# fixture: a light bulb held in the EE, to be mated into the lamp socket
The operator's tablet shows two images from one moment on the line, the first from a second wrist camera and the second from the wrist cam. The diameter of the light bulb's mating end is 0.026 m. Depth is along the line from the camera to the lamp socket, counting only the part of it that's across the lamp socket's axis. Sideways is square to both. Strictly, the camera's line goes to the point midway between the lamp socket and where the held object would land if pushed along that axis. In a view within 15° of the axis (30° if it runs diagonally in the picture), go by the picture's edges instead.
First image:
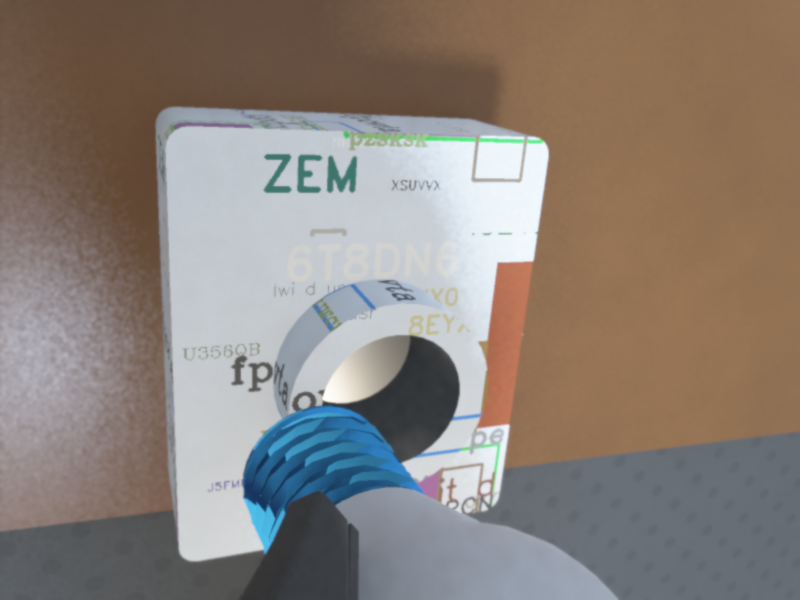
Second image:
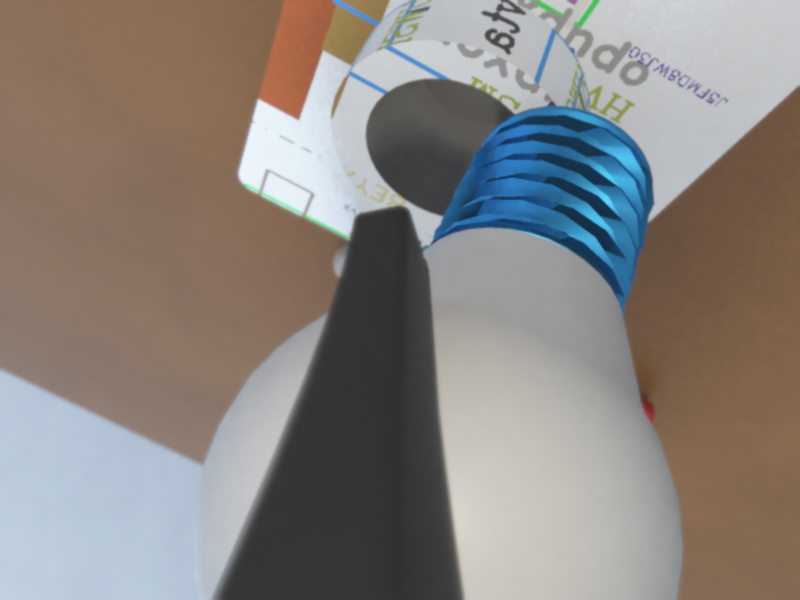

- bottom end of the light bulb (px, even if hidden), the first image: (312, 466)
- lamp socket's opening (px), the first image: (392, 402)
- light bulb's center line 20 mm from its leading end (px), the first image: (353, 538)
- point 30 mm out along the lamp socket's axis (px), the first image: (463, 498)
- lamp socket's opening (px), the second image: (448, 155)
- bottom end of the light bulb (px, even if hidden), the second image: (562, 179)
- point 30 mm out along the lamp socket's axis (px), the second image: (385, 302)
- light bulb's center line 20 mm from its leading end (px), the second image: (526, 275)
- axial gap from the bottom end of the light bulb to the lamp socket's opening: 3.2 mm
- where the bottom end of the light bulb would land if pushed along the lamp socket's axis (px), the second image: (566, 165)
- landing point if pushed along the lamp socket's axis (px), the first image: (308, 456)
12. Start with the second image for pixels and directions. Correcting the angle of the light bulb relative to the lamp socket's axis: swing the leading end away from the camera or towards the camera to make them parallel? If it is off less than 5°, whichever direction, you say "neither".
neither
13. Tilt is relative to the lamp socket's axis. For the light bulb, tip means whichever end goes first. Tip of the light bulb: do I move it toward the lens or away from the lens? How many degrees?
Toward the lens, 2°
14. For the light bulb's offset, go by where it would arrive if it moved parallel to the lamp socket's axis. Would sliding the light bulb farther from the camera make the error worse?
No
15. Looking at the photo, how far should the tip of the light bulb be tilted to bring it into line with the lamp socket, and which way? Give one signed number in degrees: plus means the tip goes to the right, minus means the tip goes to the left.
-4°
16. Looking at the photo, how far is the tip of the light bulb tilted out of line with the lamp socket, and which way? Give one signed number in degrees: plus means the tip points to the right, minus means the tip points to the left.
4°
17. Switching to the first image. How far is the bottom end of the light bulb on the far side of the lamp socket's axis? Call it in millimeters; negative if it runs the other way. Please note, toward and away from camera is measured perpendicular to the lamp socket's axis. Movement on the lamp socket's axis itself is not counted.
0.4
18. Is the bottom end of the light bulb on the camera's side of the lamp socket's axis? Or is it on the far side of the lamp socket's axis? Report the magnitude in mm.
0.4 mm to the far side
